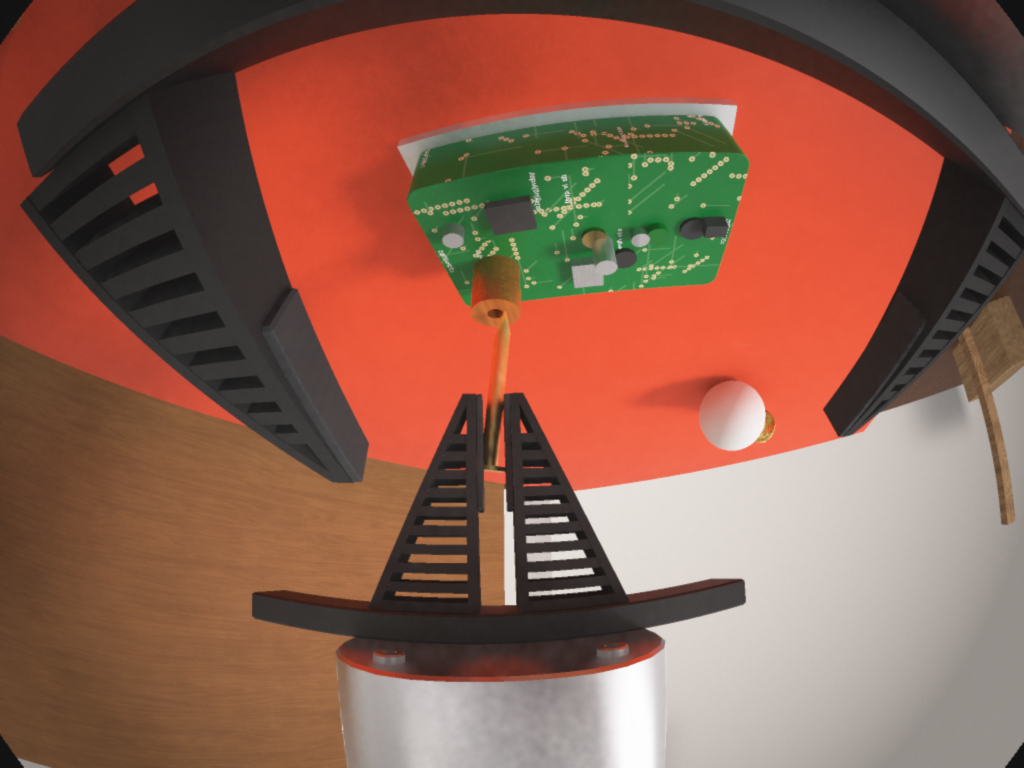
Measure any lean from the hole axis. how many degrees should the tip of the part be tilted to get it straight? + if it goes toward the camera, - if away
-8°
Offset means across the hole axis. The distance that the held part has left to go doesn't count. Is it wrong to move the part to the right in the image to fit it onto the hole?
Yes
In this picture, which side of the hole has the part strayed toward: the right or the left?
It has strayed toward the right.
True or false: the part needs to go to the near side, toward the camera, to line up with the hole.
False
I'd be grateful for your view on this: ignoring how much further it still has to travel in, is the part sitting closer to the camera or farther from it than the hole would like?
closer
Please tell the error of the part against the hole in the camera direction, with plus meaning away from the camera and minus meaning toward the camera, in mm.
-1 mm
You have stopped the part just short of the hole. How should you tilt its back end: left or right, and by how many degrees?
Right, 5°
